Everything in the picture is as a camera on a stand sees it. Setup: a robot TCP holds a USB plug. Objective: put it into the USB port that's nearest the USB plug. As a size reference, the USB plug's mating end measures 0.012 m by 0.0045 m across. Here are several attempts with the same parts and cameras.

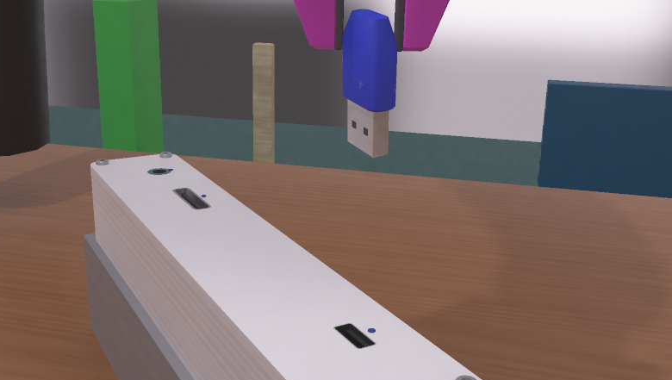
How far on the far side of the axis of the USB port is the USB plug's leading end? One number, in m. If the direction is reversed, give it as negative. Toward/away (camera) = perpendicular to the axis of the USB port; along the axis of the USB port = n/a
0.001
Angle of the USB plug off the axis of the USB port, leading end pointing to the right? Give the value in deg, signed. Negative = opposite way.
1
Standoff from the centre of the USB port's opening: 0.051 m

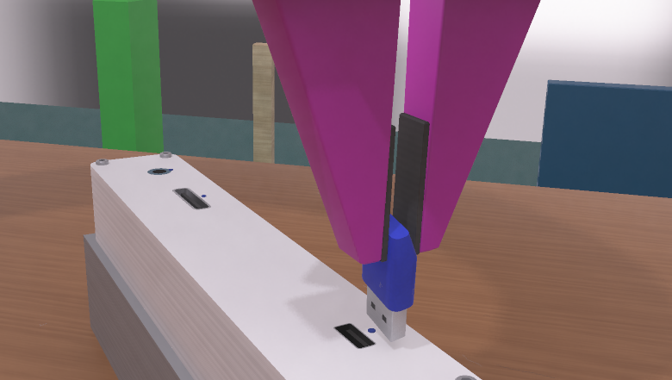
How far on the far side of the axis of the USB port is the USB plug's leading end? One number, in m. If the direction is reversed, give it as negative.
-0.002
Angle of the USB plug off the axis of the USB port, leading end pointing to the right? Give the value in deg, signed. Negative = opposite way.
0
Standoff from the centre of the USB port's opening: 0.005 m

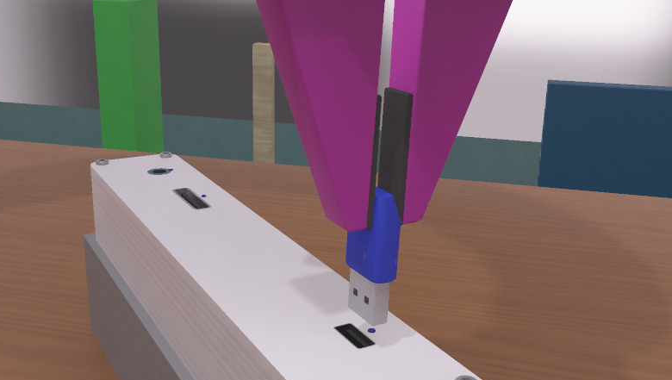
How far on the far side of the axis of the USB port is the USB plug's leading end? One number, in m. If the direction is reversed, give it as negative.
-0.004
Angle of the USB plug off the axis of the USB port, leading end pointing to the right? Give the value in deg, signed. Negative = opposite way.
-2
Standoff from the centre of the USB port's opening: 0.008 m

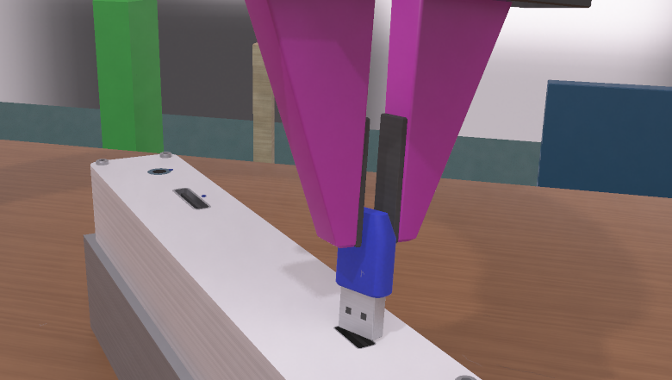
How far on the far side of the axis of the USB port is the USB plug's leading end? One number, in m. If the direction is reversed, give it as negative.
0.001
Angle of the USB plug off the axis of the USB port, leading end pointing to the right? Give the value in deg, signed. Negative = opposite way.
-2
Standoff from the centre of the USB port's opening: 0.001 m

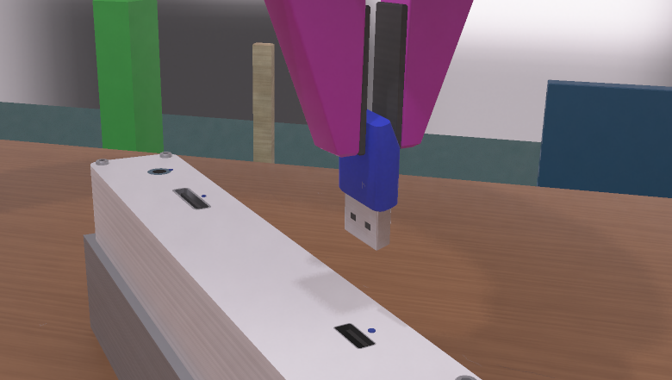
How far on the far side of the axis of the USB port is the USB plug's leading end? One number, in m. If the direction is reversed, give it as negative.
-0.004
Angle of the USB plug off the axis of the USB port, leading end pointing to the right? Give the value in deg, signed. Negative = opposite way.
1
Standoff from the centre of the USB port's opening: 0.029 m

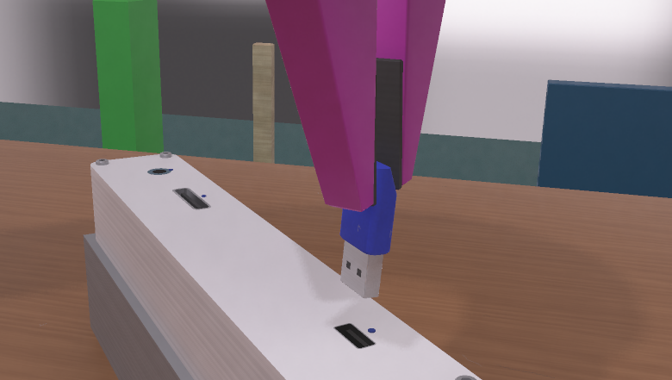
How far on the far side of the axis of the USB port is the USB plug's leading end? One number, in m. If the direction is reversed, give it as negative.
-0.003
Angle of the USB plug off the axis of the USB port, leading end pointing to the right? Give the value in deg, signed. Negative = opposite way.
-4
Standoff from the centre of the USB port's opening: 0.015 m

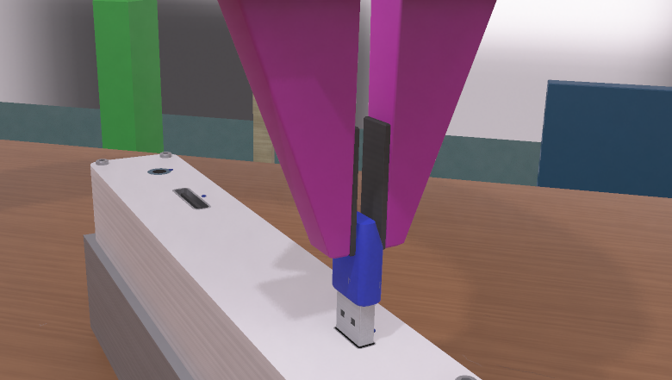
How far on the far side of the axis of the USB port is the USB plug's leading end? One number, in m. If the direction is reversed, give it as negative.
0.000
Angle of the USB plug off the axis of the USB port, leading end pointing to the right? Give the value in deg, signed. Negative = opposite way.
0
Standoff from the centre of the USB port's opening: 0.000 m

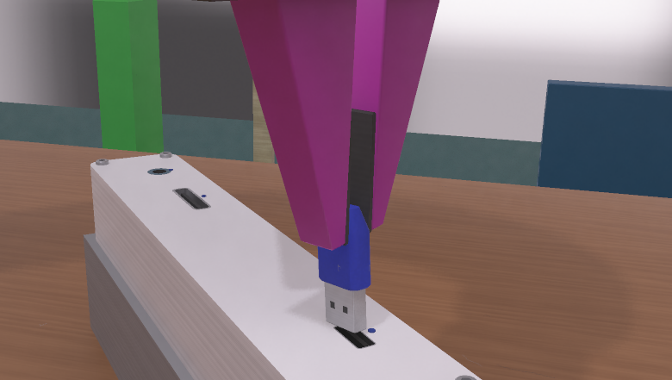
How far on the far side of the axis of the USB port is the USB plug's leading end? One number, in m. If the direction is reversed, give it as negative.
0.004
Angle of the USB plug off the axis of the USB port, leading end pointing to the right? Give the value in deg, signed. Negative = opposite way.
4
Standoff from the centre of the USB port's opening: 0.001 m
